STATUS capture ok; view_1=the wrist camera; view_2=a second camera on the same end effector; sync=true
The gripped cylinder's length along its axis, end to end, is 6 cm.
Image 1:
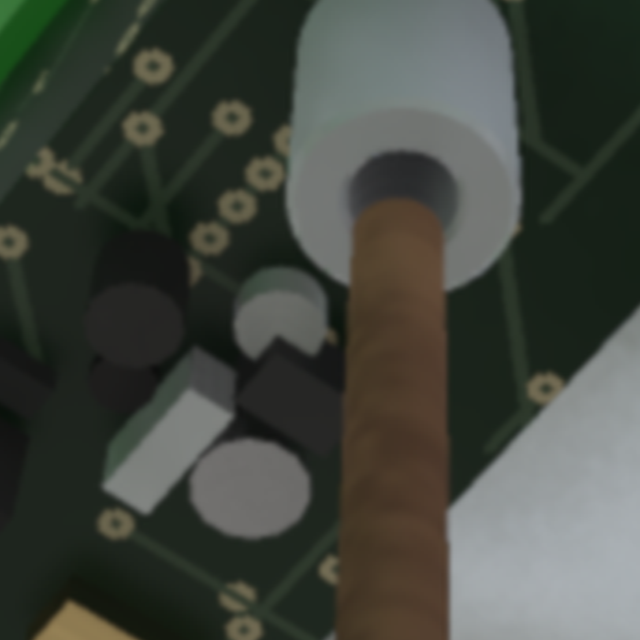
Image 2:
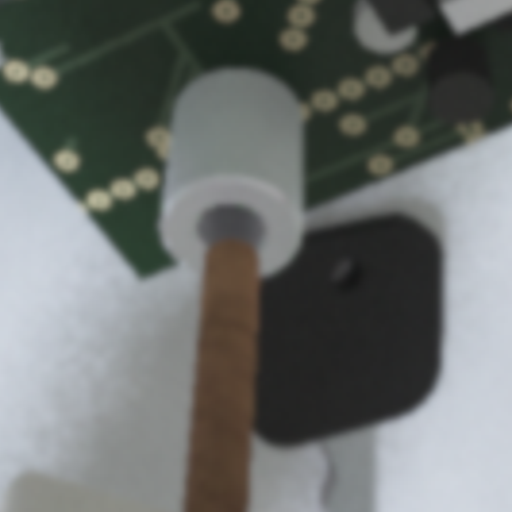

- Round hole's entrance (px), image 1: (403, 202)
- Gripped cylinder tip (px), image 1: (397, 238)
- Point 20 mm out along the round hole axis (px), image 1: (401, 464)
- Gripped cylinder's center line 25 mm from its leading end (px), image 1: (393, 594)
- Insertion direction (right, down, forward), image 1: [0.02, -0.39, 0.92]
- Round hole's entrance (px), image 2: (230, 232)
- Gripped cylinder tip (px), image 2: (232, 259)
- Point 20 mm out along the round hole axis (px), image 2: (217, 429)
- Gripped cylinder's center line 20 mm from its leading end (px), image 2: (218, 465)
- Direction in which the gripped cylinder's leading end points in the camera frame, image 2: [0.06, -0.56, 0.83]
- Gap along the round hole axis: 3.0 mm
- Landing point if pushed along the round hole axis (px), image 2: (233, 233)
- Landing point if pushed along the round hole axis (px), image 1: (398, 203)
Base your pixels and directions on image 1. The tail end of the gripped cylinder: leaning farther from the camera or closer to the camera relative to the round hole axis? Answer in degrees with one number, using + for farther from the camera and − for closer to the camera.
0
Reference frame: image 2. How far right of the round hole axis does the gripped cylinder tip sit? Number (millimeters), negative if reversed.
0.3
